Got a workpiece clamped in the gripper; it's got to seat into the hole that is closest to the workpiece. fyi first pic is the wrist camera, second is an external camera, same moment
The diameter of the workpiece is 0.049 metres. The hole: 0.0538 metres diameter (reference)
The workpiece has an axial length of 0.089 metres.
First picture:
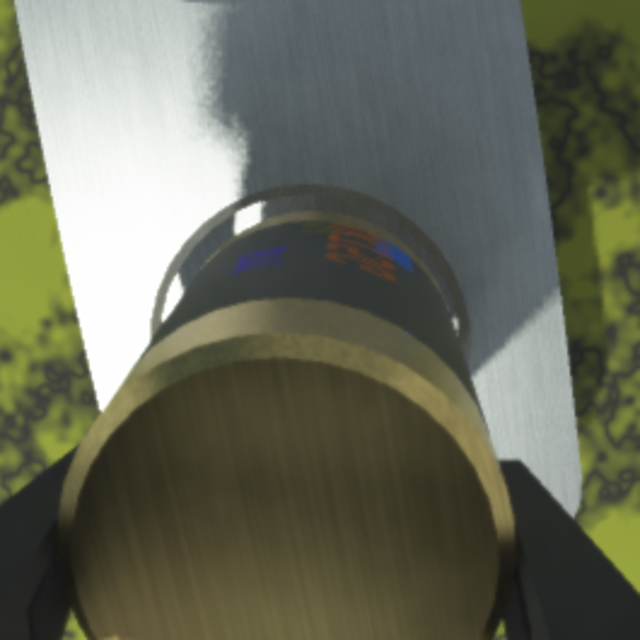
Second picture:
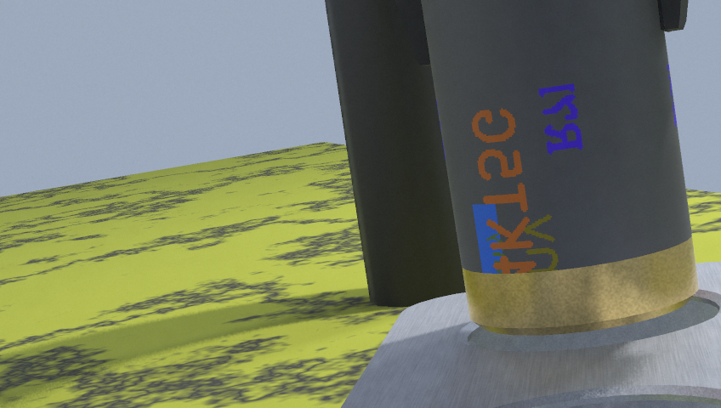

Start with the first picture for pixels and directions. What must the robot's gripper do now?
It's lined up and straight, so slide it straight in.
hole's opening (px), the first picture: [308, 345]
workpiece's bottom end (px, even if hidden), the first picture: [315, 347]
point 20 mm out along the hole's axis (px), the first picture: [302, 377]
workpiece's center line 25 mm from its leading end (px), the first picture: [308, 388]
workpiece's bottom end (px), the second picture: [584, 309]
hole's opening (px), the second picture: [591, 317]
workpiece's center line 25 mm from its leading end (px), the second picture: [567, 194]
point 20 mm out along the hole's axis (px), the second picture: [578, 225]
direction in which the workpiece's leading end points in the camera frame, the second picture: [0.16, 0.98, 0.10]
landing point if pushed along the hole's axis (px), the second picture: [585, 317]
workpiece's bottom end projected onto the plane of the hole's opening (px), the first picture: [315, 344]
